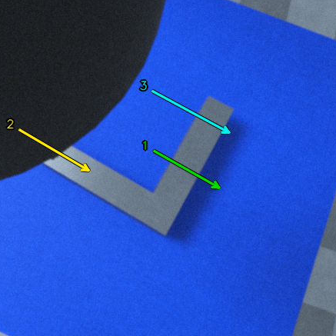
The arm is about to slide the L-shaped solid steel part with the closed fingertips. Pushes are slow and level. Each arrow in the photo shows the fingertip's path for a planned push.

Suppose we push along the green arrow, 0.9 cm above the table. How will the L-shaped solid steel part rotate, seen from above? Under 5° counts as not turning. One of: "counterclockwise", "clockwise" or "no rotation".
clockwise
